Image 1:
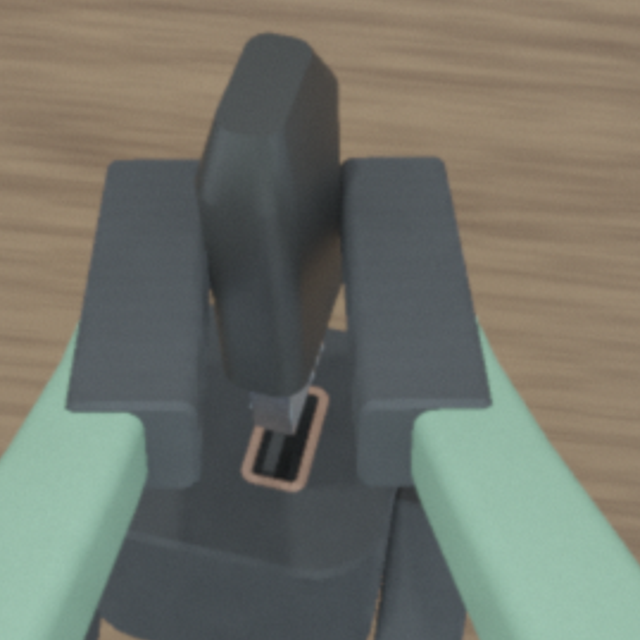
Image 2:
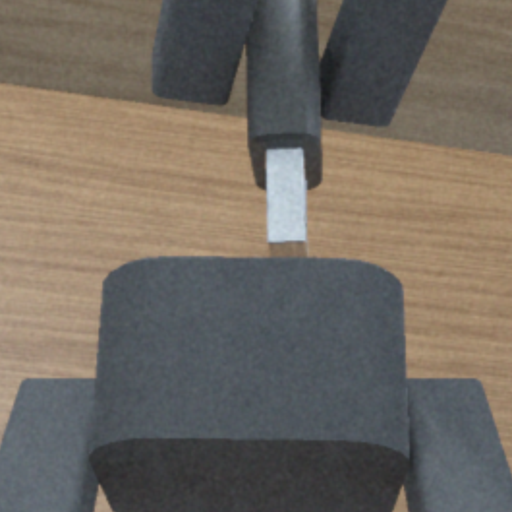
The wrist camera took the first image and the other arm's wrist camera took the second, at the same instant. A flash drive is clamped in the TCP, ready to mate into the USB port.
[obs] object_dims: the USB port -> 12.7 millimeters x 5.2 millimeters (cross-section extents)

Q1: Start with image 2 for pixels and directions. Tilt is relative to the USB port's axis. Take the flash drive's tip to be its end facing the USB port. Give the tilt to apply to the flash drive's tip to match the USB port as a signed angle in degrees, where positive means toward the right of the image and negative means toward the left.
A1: -2°
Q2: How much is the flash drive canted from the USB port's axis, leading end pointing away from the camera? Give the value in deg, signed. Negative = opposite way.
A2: 10
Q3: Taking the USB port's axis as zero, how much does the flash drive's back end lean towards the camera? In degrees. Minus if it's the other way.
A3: 10
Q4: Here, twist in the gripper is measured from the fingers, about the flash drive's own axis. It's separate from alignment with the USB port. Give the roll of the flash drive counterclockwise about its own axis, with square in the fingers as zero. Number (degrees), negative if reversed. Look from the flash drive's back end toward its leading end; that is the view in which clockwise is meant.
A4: -18
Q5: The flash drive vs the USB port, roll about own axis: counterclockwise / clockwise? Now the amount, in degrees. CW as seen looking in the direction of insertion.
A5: Clockwise, 4 deg
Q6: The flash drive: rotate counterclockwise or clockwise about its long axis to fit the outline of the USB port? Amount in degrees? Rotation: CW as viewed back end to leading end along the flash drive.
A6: Counterclockwise, 4 deg
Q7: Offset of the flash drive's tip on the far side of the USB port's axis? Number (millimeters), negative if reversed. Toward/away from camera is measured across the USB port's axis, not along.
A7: 0
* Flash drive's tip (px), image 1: [289, 383]
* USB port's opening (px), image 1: [286, 434]
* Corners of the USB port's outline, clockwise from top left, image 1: [276, 386], [320, 395], [295, 484], [249, 474]
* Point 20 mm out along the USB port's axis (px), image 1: [291, 312]
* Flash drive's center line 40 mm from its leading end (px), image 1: [269, 145]
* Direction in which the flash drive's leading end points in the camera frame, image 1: [0.06, 0.63, 0.78]
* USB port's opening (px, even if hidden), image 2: [287, 323]
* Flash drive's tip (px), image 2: [288, 259]
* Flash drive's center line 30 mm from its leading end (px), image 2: [283, 35]
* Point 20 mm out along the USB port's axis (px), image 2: [288, 180]
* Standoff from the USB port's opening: 9 mm
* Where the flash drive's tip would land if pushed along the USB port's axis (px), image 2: [288, 323]
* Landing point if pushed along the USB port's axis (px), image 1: [287, 434]
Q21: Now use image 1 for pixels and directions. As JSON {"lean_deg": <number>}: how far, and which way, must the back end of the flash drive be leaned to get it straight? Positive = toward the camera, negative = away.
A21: {"lean_deg": -10}
